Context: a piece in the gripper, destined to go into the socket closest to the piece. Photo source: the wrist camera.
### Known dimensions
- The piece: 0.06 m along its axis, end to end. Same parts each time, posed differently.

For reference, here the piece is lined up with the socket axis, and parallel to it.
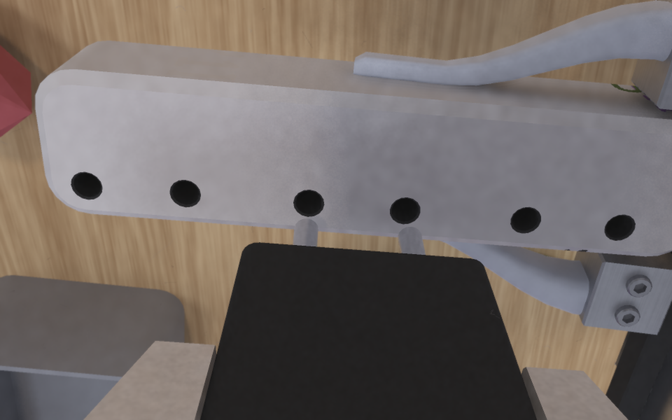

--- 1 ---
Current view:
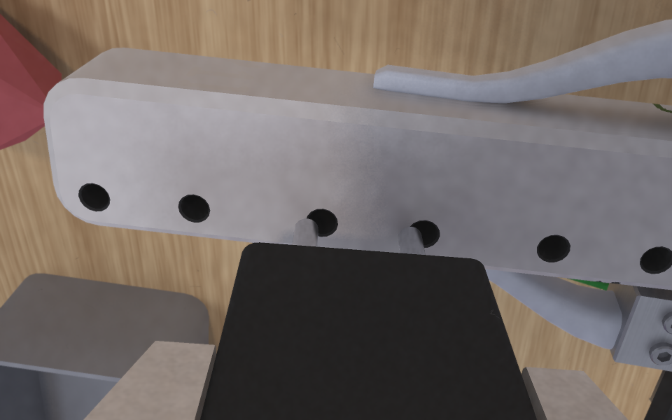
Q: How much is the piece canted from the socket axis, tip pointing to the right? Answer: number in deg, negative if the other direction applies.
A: -4

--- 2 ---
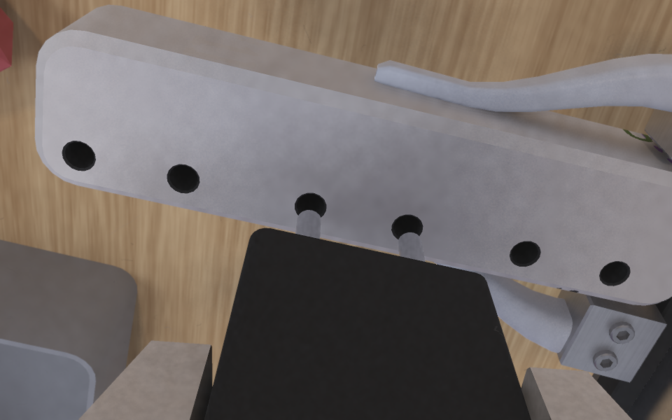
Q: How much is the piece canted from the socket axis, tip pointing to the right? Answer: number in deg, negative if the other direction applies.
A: 0

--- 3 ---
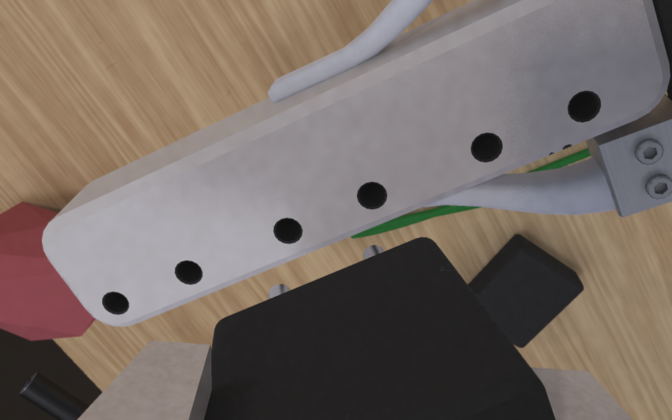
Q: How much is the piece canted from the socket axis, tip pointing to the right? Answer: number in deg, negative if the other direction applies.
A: -8

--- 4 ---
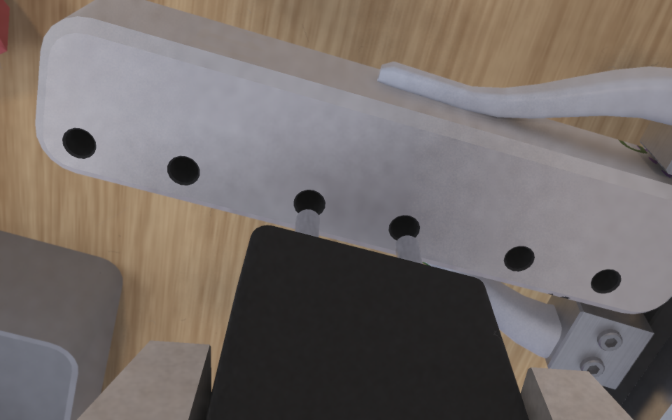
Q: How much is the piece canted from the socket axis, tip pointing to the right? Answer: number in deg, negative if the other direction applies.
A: 0

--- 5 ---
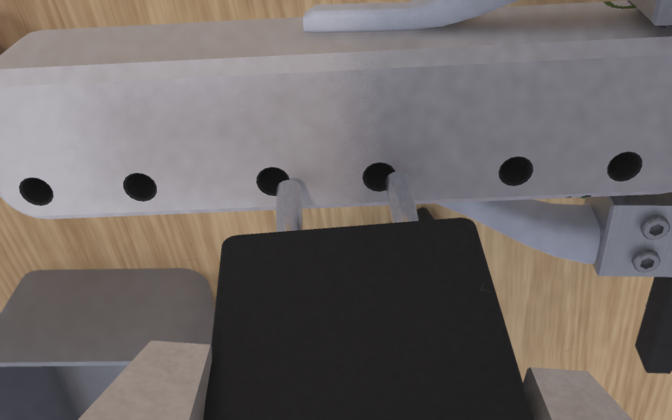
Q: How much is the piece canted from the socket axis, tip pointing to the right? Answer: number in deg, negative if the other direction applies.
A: -3

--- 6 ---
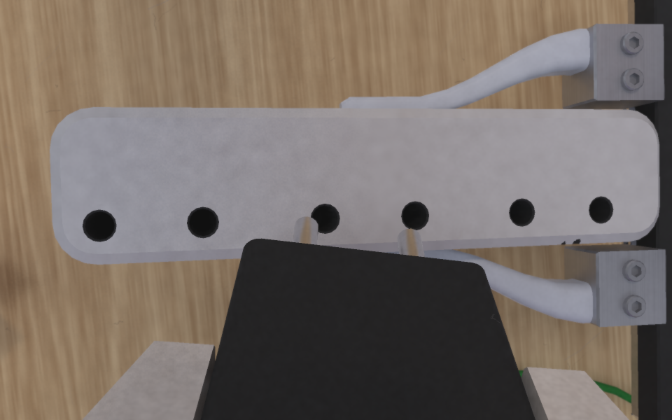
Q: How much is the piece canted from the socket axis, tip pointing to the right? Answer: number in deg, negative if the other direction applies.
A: +11

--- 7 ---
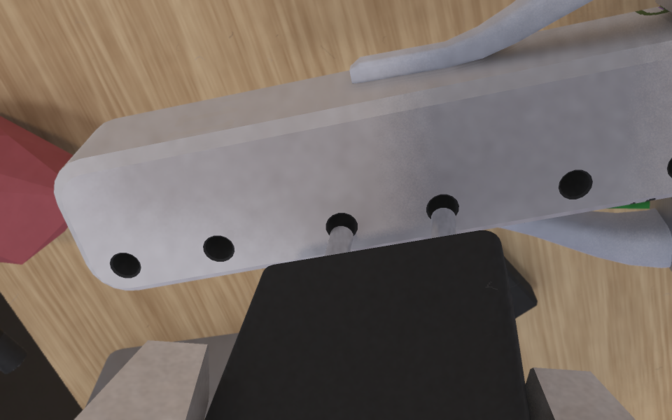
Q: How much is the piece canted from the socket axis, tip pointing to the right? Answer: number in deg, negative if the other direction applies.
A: +8
